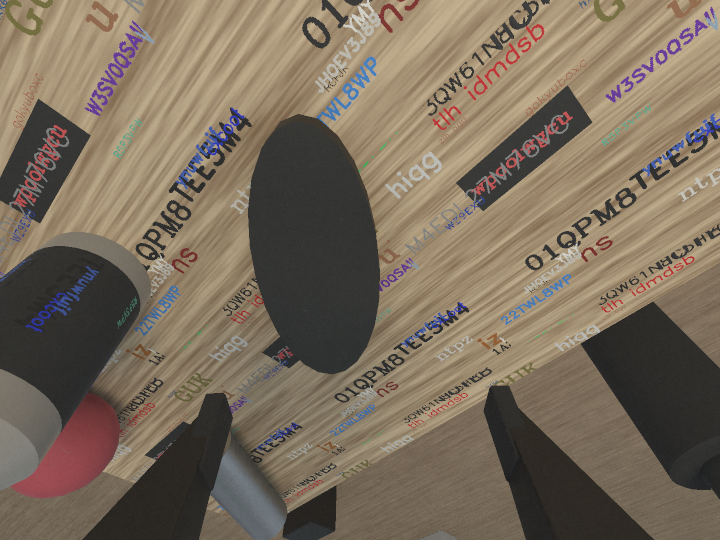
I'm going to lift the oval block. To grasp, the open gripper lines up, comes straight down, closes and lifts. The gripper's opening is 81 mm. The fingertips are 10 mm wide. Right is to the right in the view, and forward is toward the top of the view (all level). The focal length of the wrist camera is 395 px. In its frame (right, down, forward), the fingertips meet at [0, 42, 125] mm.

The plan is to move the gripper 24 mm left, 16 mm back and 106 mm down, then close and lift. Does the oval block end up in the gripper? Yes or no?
Yes
